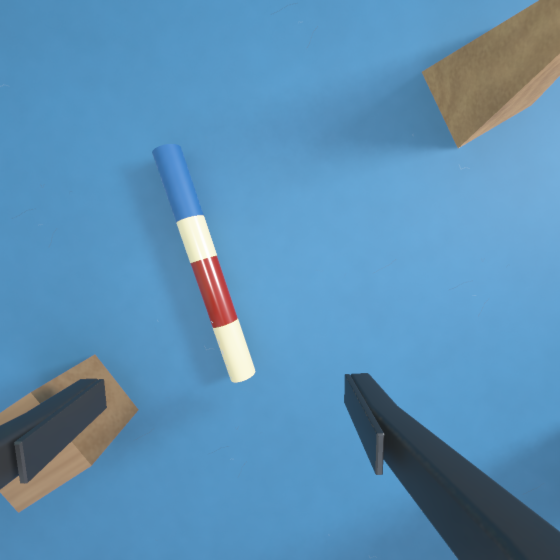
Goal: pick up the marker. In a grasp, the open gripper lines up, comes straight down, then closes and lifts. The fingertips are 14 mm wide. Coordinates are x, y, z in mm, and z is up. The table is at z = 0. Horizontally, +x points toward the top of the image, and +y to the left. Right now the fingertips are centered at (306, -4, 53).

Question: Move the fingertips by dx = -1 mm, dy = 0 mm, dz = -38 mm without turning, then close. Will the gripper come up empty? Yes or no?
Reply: Yes
